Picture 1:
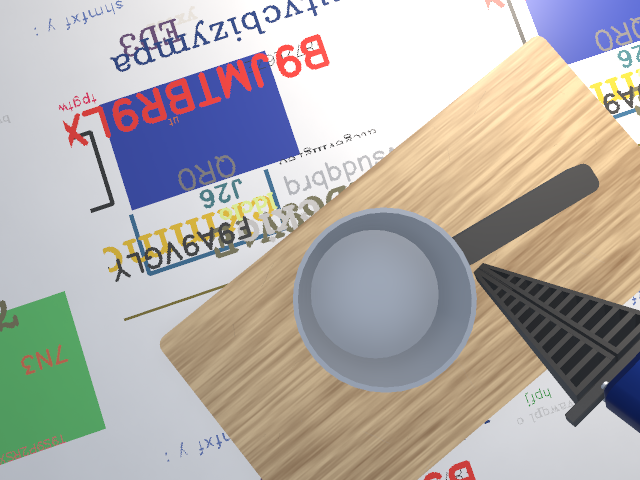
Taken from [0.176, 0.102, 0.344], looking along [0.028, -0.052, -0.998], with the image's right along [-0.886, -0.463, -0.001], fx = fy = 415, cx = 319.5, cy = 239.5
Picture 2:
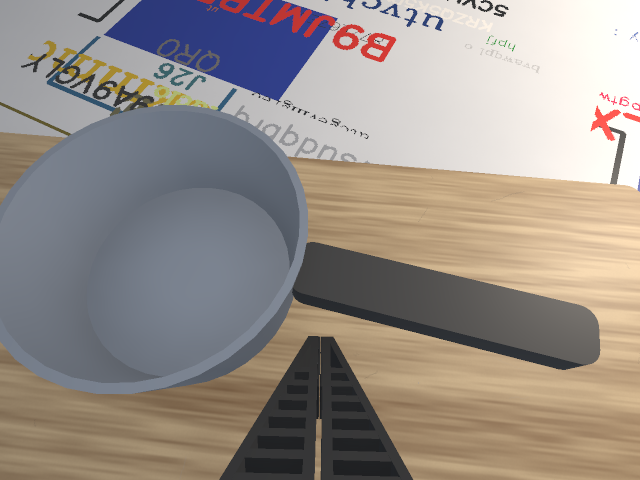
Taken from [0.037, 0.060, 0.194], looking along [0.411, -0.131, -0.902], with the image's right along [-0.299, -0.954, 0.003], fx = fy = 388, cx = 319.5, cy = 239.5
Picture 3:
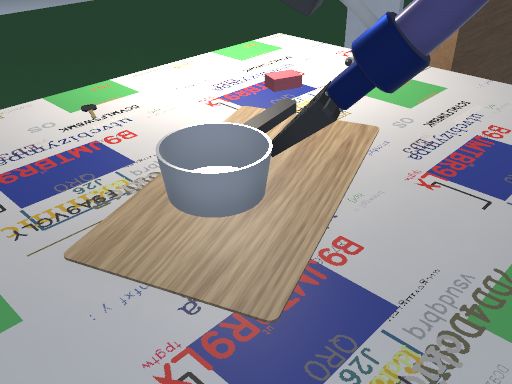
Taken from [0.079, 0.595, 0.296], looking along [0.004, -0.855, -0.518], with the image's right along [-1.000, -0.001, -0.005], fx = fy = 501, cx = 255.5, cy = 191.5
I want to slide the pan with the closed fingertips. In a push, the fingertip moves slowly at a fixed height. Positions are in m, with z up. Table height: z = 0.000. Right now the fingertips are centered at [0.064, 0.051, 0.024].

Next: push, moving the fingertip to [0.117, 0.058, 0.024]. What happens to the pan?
It slides, and turns counterclockwise by about 15° (seen from above).
